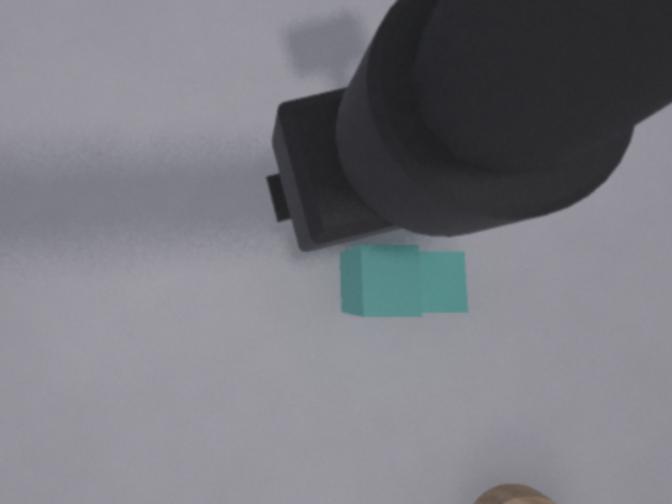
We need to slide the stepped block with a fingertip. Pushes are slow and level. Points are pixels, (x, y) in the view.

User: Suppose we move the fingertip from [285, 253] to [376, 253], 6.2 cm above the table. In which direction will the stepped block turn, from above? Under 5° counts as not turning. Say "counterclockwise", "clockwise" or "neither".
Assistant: clockwise

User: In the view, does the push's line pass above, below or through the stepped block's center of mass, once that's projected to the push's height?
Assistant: Above it

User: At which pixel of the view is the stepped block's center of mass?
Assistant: [388, 281]
